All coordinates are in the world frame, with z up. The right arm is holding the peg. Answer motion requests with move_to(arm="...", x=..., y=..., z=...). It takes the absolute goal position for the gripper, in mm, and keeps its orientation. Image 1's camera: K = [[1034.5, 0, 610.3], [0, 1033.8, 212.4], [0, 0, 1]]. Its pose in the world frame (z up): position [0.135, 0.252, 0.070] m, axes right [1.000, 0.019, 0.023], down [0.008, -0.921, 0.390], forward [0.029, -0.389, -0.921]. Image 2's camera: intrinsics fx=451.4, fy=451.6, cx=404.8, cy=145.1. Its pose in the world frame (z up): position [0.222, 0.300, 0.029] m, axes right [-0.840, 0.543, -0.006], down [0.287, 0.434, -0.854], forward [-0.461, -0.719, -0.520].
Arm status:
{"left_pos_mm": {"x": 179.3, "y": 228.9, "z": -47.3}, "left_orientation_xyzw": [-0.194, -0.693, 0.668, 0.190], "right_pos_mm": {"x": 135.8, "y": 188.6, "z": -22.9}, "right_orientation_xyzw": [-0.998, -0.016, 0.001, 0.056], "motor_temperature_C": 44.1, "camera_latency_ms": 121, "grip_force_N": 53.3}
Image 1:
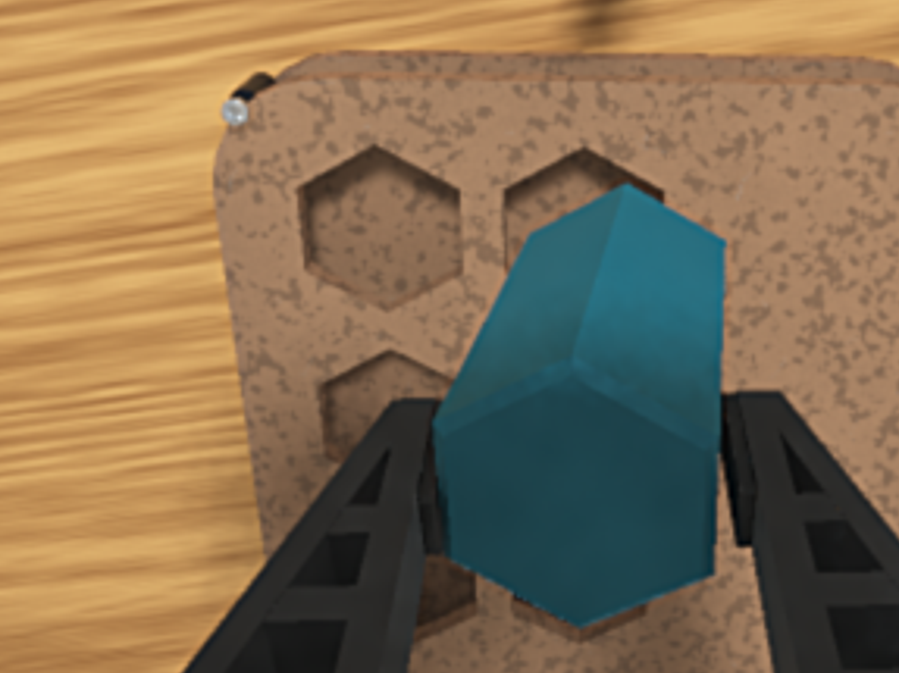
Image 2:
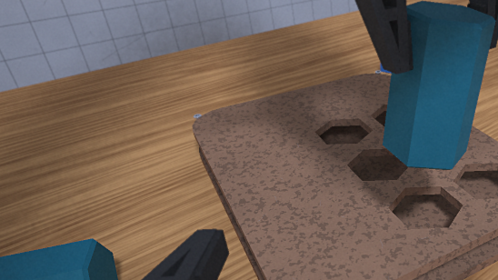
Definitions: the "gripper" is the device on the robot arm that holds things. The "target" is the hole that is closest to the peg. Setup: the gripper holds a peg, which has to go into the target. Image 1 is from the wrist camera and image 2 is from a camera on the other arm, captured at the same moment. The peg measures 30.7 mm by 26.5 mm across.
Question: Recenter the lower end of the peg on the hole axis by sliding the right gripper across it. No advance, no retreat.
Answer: move_to(arm="right", x=129.7, y=181.8, z=-22.9)
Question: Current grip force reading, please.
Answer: 53.3 N
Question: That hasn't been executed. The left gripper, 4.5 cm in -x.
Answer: move_to(arm="left", x=134.3, y=228.9, z=-47.3)
